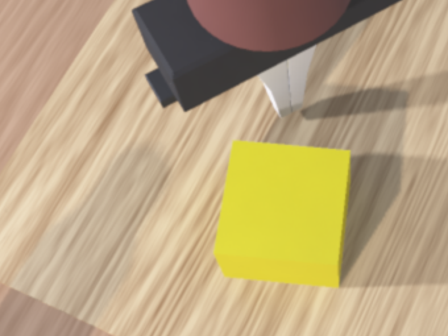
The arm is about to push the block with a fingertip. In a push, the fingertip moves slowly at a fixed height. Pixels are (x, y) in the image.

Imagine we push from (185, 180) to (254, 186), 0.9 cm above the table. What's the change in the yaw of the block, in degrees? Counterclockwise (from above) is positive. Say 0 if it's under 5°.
-18
